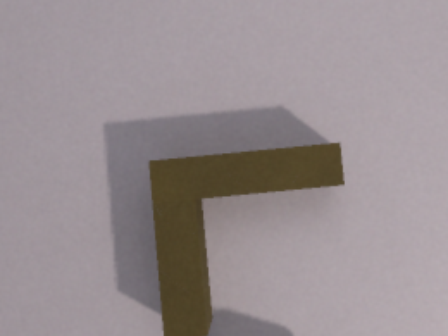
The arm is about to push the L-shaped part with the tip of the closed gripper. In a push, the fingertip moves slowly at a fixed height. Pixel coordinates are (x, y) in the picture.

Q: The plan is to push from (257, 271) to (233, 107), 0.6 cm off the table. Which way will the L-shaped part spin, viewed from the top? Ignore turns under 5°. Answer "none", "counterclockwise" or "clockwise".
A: counterclockwise

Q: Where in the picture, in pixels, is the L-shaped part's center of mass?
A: (221, 209)

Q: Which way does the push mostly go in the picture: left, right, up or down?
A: up
